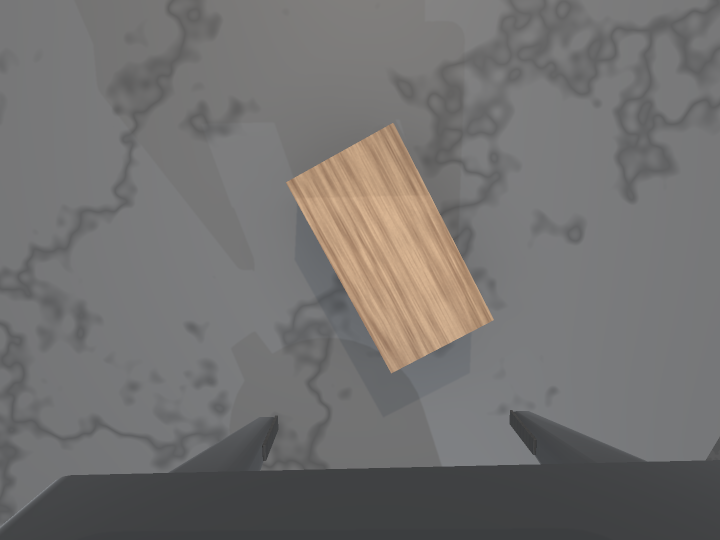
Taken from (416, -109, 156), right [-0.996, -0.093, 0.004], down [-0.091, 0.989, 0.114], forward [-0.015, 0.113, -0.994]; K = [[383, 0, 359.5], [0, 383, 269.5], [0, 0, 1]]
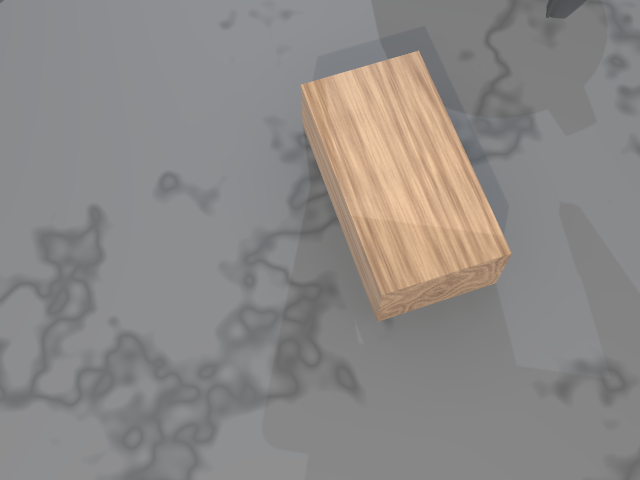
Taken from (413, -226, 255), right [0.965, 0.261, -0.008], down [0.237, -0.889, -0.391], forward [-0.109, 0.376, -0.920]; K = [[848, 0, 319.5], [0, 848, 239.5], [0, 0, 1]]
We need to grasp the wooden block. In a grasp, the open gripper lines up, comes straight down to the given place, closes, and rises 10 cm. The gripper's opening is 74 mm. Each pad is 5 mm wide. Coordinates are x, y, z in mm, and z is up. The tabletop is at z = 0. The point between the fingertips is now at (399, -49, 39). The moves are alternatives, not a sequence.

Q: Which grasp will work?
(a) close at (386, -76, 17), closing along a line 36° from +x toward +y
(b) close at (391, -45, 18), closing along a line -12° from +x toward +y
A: (a)

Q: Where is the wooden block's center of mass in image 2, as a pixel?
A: (398, 183)

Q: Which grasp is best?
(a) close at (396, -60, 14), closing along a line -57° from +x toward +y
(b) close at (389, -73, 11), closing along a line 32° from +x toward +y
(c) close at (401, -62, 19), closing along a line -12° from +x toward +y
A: (b)

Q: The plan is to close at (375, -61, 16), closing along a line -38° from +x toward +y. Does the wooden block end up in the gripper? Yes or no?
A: No

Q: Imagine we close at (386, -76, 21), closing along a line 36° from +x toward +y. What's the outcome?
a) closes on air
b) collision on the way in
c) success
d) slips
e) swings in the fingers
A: c

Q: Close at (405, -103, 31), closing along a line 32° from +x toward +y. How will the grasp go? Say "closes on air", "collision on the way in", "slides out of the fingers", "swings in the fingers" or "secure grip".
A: closes on air

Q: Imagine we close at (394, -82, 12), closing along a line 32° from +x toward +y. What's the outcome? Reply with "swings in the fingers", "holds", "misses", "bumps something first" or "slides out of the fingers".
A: holds

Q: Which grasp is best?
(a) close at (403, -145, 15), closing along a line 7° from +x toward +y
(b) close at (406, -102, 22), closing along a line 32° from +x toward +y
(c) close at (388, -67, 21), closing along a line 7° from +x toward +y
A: (b)

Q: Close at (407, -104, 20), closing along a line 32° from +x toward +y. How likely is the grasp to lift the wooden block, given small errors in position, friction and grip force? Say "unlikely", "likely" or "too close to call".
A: likely
